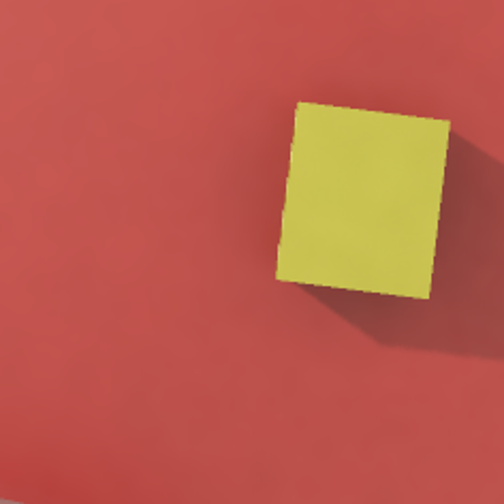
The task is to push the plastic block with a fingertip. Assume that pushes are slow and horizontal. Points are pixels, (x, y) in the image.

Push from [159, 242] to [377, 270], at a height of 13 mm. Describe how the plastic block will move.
It slides, and turns counterclockwise by about 50° (seen from above).
